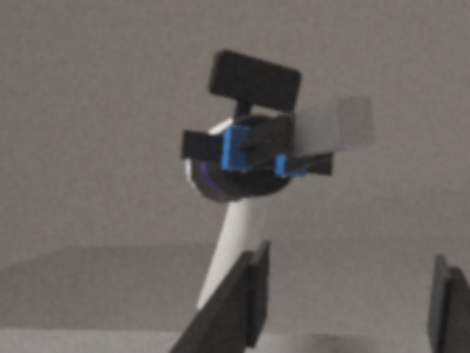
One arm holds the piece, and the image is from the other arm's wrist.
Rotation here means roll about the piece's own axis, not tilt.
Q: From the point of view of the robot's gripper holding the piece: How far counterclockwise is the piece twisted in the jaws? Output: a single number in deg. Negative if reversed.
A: -11
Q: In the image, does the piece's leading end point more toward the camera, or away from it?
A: Toward
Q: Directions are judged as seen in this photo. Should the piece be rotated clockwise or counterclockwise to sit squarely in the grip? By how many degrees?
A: Clockwise, 11°
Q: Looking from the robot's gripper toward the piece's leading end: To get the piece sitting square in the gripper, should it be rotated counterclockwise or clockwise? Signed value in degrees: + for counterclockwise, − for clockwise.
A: +11
